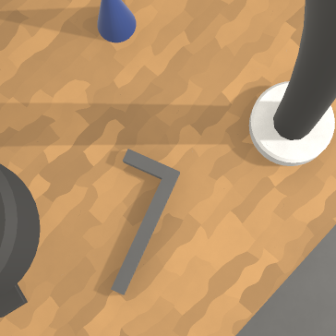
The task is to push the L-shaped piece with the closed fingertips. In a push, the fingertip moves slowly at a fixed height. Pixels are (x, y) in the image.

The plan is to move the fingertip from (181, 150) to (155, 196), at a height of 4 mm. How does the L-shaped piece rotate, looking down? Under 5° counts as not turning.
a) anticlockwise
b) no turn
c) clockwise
b
